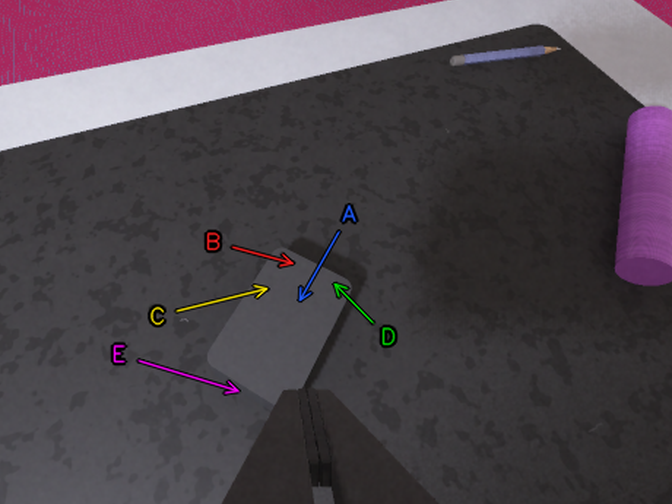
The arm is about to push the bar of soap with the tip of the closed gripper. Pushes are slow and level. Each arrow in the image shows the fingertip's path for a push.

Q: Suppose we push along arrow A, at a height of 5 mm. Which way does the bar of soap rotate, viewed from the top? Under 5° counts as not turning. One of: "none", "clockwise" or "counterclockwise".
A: none
